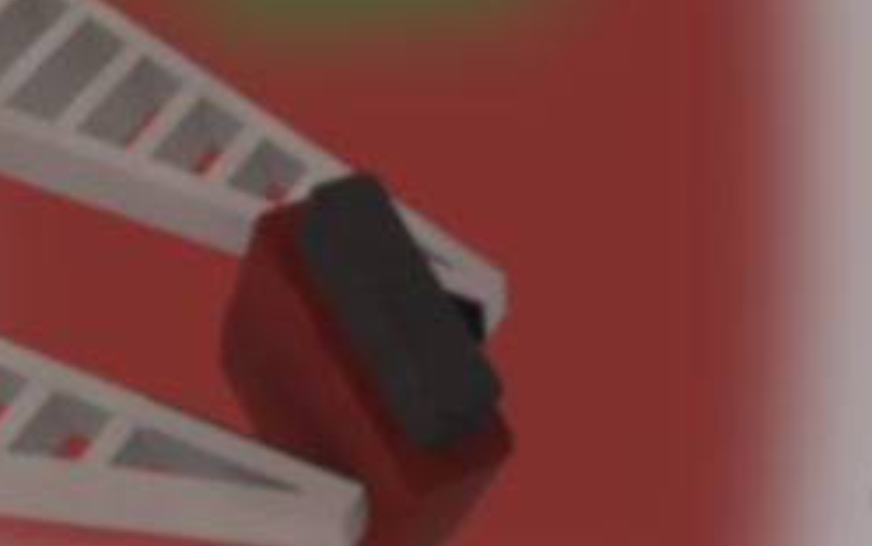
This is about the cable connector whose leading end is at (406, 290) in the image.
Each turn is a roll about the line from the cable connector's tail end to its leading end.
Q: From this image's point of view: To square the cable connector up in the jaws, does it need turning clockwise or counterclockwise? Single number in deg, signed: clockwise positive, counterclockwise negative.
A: -31
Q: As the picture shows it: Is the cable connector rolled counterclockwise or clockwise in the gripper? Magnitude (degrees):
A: clockwise, 31°
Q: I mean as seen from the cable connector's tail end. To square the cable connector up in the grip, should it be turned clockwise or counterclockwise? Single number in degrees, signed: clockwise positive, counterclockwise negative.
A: 31
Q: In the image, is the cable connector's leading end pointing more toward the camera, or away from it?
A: toward
